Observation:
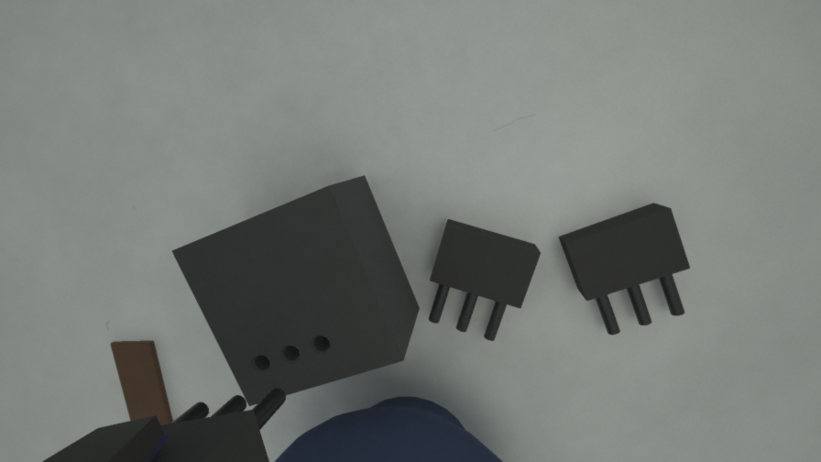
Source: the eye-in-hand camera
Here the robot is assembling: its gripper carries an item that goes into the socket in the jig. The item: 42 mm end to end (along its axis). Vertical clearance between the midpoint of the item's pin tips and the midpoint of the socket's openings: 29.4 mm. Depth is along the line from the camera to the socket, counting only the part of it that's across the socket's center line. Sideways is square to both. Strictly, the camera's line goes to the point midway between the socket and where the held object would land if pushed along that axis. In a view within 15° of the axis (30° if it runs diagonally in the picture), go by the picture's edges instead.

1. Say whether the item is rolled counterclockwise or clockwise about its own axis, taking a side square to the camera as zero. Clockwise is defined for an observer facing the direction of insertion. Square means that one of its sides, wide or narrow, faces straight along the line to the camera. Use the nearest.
Clockwise
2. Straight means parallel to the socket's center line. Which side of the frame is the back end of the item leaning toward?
Left
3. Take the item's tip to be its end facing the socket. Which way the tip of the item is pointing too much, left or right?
It points too much to the right.
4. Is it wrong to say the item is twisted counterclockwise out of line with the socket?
Yes
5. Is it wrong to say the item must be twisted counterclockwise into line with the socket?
No
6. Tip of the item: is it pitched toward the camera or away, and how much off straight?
Away, 3°
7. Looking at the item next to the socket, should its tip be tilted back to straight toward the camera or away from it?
Its tip should be tilted back toward the camera.
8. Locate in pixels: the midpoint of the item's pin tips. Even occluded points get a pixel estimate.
[238, 403]
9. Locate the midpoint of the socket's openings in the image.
[290, 354]
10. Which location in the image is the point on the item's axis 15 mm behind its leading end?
[201, 437]
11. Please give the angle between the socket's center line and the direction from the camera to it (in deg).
38
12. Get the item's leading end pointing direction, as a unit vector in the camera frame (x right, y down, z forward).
[0.17, -0.12, 0.98]
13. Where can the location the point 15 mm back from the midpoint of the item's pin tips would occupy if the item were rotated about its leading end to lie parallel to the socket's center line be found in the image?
[203, 442]
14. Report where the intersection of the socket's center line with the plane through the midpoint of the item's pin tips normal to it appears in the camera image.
[244, 408]
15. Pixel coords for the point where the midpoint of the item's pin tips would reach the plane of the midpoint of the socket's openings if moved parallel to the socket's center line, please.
[286, 349]
